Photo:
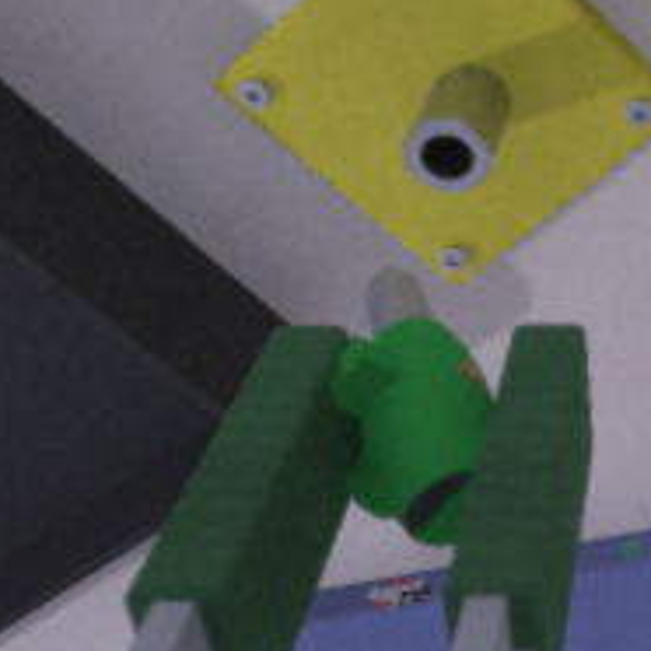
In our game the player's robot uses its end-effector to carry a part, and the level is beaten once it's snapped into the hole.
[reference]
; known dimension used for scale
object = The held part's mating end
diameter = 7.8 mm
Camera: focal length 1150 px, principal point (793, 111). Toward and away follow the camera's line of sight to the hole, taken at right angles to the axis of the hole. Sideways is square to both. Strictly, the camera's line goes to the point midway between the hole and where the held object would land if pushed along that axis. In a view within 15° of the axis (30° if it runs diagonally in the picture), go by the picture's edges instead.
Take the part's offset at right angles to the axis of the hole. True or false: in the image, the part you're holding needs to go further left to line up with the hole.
False

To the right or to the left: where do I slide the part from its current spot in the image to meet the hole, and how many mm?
To the right, 1 mm

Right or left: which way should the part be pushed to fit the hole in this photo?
It should be pushed to the right.

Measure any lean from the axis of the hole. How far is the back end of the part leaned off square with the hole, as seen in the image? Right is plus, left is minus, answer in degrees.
22°

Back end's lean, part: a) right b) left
a

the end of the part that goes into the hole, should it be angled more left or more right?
right
